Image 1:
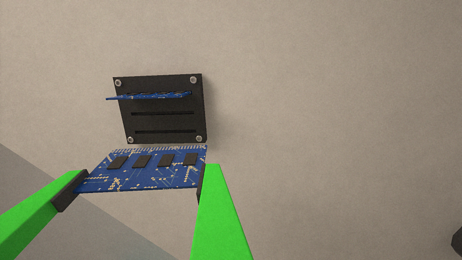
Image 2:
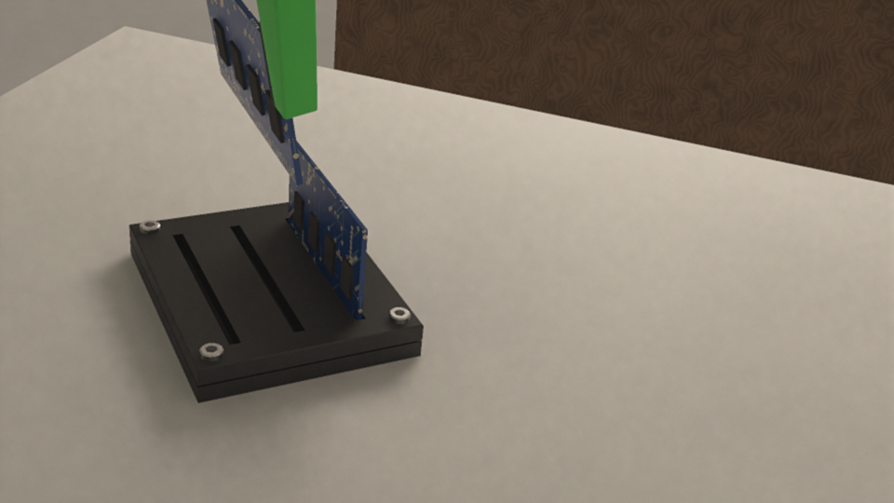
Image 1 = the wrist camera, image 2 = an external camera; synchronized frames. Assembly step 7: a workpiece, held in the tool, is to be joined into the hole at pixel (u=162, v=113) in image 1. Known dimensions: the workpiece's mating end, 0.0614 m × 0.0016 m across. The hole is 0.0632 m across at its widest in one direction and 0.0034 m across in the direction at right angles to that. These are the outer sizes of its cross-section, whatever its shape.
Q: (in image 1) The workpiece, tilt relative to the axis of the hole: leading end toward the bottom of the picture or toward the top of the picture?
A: up
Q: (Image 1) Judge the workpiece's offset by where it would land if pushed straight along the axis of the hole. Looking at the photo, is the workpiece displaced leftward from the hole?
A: No
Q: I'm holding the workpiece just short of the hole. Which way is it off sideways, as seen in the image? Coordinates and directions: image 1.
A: Right.
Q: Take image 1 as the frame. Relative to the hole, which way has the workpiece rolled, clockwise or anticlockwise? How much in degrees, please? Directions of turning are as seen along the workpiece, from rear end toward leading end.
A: 0°
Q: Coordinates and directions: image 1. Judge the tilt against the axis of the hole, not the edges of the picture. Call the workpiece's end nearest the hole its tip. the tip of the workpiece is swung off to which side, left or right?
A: left
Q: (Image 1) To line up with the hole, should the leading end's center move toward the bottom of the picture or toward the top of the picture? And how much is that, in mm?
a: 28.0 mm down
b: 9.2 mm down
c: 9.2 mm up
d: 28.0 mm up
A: c
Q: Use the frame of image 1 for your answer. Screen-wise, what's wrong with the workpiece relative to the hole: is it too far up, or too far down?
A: It's too far down on the screen.
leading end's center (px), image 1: (160, 147)
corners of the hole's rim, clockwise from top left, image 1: (130, 112), (193, 110), (194, 114), (131, 115)
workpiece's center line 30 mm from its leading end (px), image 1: (141, 180)
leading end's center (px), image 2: (259, 125)
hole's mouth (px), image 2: (264, 275)
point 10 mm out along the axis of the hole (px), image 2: (265, 247)
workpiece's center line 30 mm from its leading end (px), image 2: (240, 20)
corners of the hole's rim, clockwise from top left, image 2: (229, 226), (239, 225), (305, 330), (293, 332)
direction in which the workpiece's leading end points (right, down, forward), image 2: [0.05, 0.78, 0.63]
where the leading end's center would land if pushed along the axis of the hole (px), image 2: (257, 324)
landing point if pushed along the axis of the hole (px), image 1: (187, 122)
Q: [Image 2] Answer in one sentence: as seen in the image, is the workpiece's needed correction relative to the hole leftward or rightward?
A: Its needed correction is rightward.
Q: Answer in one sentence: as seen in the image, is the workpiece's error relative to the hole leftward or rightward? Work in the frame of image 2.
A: Its error is leftward.
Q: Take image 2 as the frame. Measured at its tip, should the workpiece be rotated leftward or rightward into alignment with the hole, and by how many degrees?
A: Leftward, 9°
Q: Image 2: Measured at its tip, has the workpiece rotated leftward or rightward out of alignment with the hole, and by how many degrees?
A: Rightward, 9°
